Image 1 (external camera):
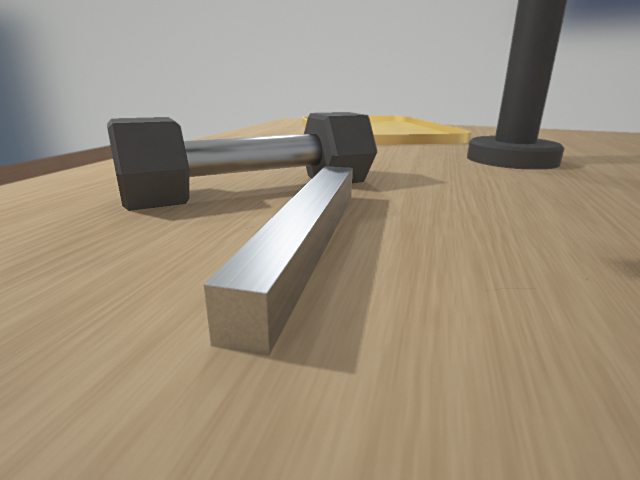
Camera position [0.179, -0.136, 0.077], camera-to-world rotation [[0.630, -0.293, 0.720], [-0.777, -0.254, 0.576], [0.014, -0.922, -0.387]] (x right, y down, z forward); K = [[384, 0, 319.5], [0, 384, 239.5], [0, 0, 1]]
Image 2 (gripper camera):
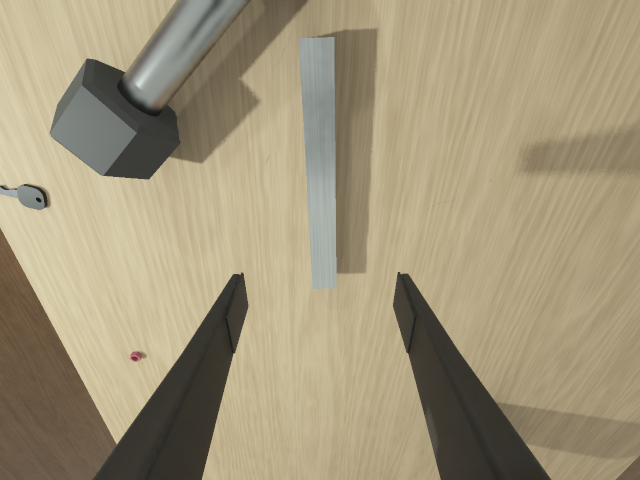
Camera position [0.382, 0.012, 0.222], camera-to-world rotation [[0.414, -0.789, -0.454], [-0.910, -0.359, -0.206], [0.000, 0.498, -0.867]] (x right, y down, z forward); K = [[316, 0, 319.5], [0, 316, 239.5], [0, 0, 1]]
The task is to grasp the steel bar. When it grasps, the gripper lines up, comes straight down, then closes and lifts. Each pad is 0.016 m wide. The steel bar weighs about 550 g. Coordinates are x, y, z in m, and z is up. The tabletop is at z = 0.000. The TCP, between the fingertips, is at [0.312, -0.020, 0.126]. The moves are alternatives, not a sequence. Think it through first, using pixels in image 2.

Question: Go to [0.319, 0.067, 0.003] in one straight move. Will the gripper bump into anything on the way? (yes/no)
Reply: Path of the gripper's tip: [320, 289] to [203, 118]
Height above the table: 0.126 m to 0.003 m
After 0.113 m, a finger hits the dumbbell at [165, 139].
Answer: yes

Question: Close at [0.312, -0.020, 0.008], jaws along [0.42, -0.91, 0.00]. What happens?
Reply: Open fingertips: [280, 183] and [360, 183]
Their height above the table: 0.008 m
Way in: clear.
The fingers overlap it by 0.013 m from their tips.
Width at the pads: 0.019 m
Once gripped, the pads press on it head-on.
Weight: about 550 g
Center of mass: [321, 182], 0.002 m horizontally from the middle of where it's gripped
The pads can hold that.
Answer: It's held firmly, and lifts cleanly.

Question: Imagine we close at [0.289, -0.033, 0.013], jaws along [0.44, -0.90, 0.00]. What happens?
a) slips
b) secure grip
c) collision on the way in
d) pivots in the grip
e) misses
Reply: Open fingertips: [284, 221] and [361, 219]
Their height above the table: 0.013 m
Way in: clear.
The fingers overlap it by 0.009 m from their tips.
Width at the pads: 0.018 m
Once gripped, the pads press on it head-on.
Weight: about 550 g
Center of mass: [321, 182], 0.028 m horizontally from the middle of where it's gripped
The pads can hold that.
Answer: b

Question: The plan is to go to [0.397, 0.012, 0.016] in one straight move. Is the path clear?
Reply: Path of the gripper's tip: [320, 289] to [331, 29]
Height above the table: 0.126 m to 0.016 m
Nothing is in the way.
Answer: Yes.

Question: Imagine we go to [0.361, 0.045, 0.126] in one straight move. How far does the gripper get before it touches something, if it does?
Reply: Path of the gripper's tip: [320, 289] to [177, 84]
Height above the table: 0.126 m to 0.126 m
Nothing is in the way.
Answer: All the way

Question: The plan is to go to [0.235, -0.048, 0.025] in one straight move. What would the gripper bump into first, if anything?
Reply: Path of the gripper's tip: [320, 289] to [311, 289]
Height above the table: 0.126 m to 0.025 m
Nothing is in the way.
Answer: Nothing

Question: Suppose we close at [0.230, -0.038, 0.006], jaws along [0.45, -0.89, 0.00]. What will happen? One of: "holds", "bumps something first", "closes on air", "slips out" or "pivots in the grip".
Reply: Open fingertips: [265, 277] and [332, 275]
Their height above the table: 0.006 m
Way in: a finger hits the steel bar at [334, 278].
Answer: bumps something first

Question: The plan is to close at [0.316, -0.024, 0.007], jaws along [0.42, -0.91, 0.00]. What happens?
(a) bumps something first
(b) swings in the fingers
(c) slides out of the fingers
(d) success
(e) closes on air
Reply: Open fingertips: [286, 181] and [367, 180]
Their height above the table: 0.007 m
Way in: clear.
The fingers overlap it by 0.015 m from their tips.
Width at the pads: 0.019 m
Once gripped, the pads press on it head-on.
Weight: about 550 g
Center of mass: [321, 182], 0.000 m horizontally from the middle of where it's gripped
The pads can hold that.
Answer: d
